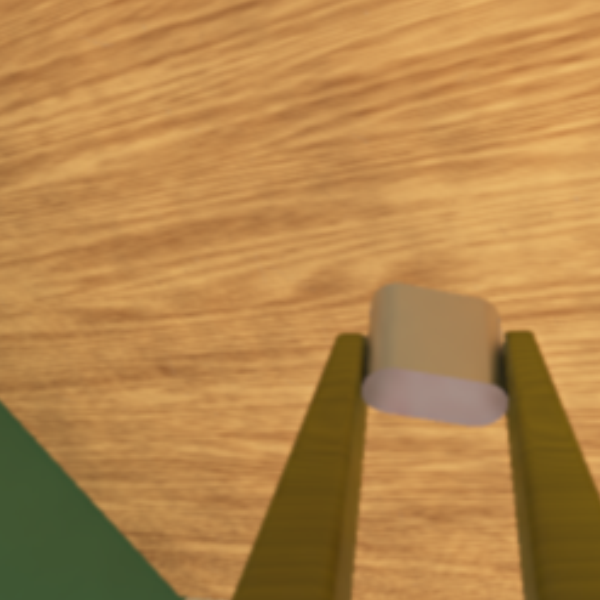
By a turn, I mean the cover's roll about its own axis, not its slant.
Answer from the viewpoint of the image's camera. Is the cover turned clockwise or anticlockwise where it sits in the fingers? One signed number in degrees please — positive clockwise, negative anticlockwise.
15
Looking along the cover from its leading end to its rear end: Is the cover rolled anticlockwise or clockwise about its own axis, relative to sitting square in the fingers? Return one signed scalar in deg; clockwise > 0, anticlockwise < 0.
-15
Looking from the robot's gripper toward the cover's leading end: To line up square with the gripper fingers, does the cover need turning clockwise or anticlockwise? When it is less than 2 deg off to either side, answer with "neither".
anticlockwise
